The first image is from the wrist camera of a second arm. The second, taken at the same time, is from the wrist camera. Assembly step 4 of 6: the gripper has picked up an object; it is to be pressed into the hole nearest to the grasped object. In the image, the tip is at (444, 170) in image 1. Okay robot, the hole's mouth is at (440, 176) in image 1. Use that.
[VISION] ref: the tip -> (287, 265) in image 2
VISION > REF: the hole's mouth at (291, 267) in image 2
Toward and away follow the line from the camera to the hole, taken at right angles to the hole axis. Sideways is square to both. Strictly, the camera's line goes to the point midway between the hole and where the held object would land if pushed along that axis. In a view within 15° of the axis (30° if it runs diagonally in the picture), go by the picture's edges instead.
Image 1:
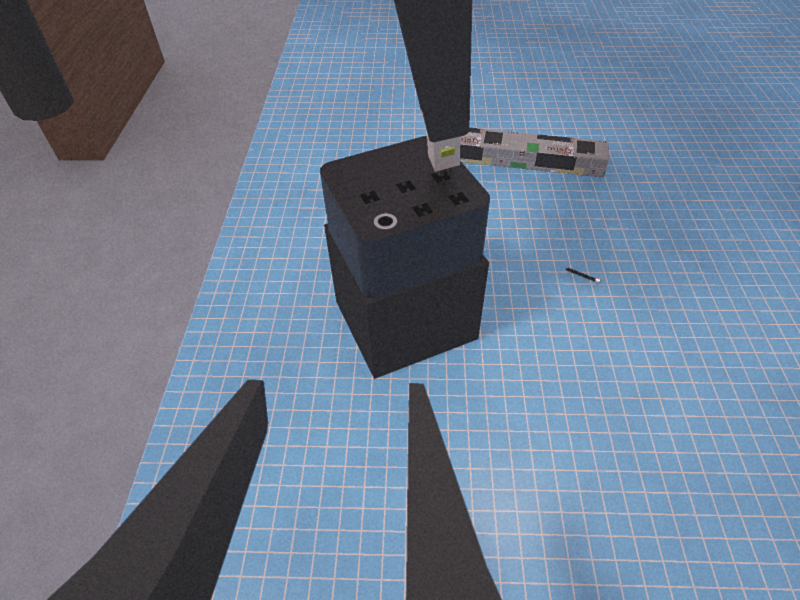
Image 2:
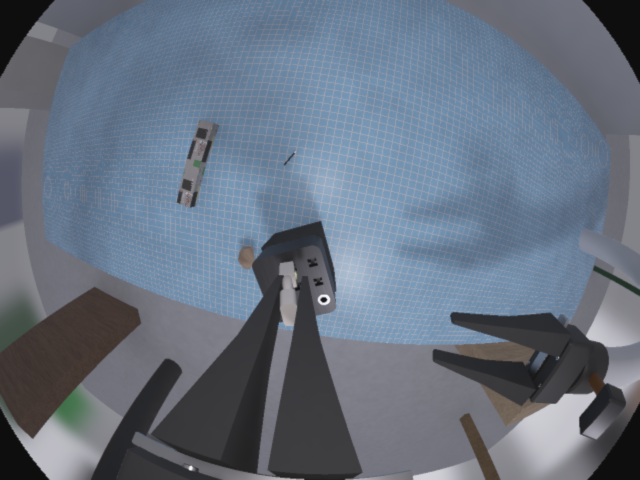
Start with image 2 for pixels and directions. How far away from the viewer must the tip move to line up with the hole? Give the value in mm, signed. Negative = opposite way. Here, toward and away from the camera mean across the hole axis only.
0.9
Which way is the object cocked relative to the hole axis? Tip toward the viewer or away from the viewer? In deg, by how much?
1.3° toward
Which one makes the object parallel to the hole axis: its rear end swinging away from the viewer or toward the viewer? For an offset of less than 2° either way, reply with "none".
none
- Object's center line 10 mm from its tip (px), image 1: (443, 155)
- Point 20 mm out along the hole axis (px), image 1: (442, 140)
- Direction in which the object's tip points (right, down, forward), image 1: [0.08, 0.50, 0.86]
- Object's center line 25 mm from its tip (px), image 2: (288, 280)
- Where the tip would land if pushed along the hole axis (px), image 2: (287, 264)
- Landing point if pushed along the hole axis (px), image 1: (444, 171)
